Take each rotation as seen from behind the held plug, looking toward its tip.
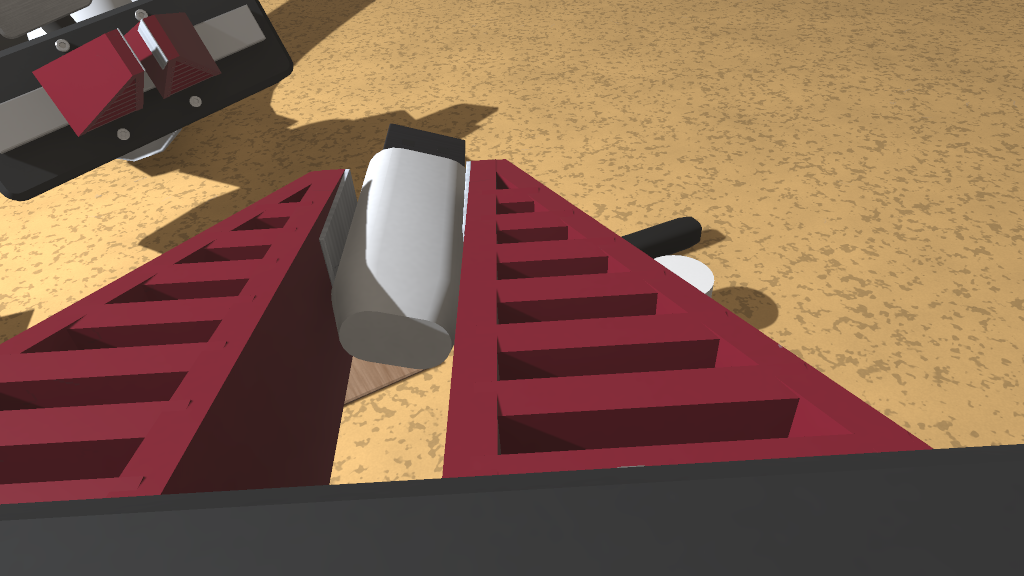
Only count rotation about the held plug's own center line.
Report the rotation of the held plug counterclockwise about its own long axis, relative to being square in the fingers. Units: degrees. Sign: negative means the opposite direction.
-18
